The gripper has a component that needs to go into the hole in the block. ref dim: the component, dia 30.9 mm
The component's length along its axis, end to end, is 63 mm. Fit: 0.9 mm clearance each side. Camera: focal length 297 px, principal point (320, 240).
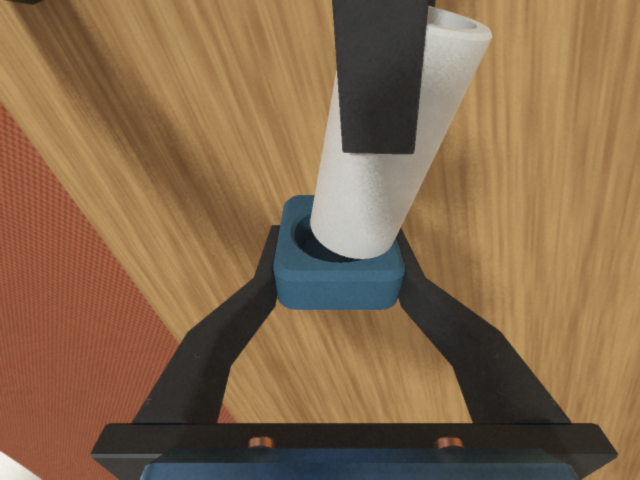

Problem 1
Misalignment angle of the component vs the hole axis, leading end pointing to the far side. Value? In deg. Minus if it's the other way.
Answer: 6
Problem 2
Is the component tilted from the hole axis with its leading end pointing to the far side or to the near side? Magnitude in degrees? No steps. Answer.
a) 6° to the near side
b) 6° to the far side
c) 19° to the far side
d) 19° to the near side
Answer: b
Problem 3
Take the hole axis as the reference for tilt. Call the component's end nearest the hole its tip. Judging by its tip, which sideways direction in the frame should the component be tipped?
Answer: Right
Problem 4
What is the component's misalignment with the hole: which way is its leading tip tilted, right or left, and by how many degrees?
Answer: Left, 9 degrees
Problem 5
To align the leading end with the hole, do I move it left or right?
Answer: left
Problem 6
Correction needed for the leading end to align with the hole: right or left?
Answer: left
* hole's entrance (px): (337, 229)
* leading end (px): (352, 225)
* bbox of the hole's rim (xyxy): [294, 205, 382, 259]
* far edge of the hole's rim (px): (340, 205)
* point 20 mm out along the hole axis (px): (340, 181)
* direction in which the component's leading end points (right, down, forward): [-0.15, 0.68, 0.71]
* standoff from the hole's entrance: 3 mm
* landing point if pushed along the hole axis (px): (352, 232)
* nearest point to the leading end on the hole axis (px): (338, 223)
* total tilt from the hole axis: 11°
